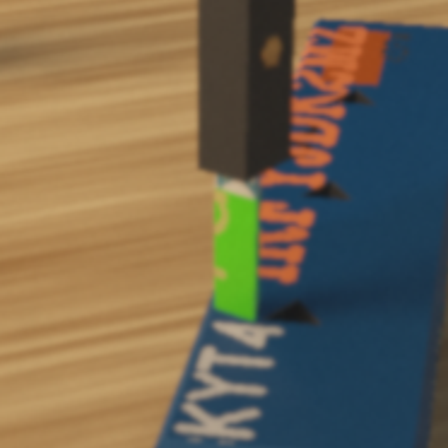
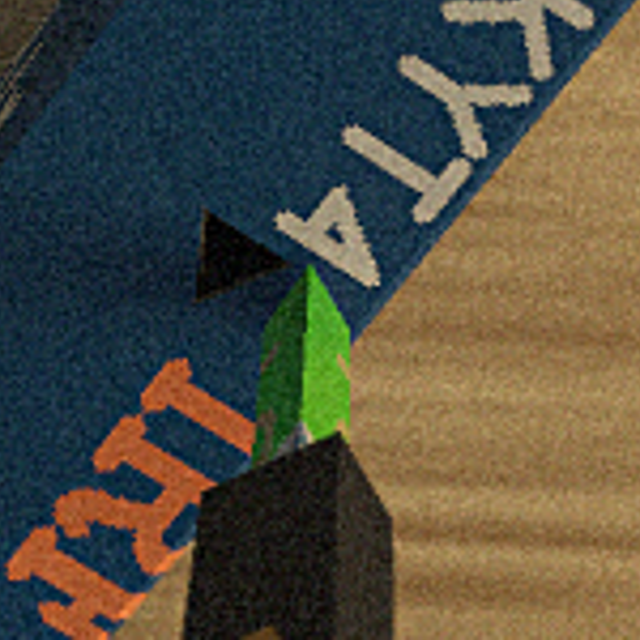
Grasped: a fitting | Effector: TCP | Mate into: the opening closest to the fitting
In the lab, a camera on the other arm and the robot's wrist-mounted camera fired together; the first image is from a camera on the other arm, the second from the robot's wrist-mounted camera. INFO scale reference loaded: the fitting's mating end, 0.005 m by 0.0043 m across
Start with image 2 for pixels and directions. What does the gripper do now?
Turn the fitting 27 deg anticlockwise, as seen from its rear end. Shift the fitting 5 mm to the left and 2 mm nearer to the camera. Then guide it straight in.
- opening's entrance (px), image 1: x=293, y=314
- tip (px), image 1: x=242, y=309
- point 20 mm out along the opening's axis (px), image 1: x=300, y=128
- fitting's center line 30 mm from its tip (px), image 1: x=247, y=21
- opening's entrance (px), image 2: x=230, y=259
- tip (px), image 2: x=308, y=305
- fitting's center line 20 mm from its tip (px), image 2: x=293, y=568
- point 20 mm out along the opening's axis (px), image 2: x=195, y=513
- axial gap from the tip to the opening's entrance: 0 mm
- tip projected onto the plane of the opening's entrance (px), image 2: x=308, y=303
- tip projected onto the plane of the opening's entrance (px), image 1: x=242, y=311
